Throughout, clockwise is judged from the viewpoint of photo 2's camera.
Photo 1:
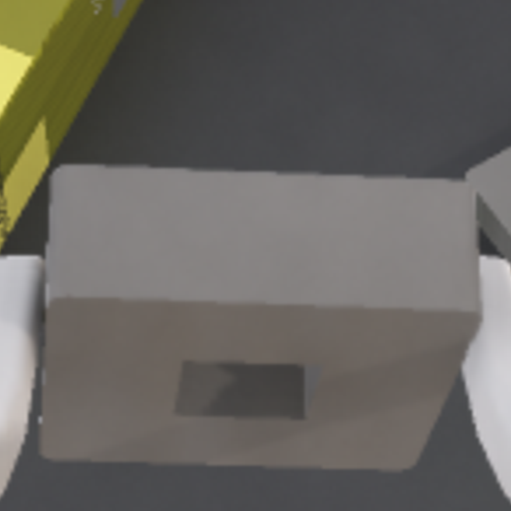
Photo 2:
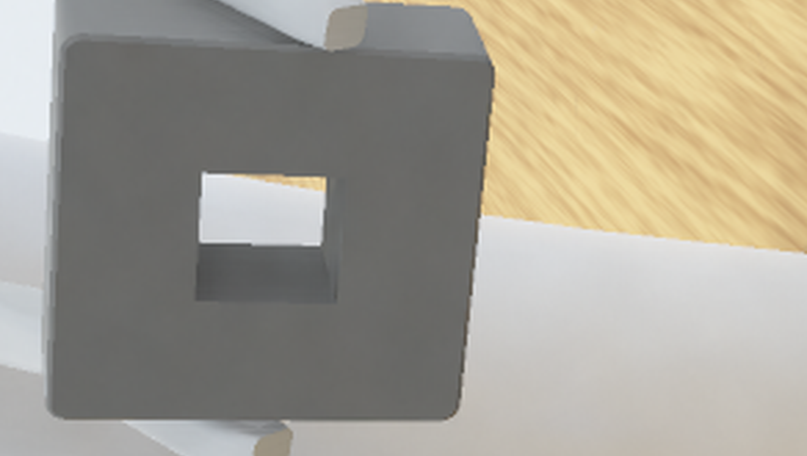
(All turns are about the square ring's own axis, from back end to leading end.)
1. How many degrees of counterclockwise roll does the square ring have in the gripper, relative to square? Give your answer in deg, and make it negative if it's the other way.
5
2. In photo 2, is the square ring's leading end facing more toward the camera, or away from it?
Toward
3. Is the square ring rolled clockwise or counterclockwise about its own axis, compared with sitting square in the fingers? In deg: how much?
5° counterclockwise
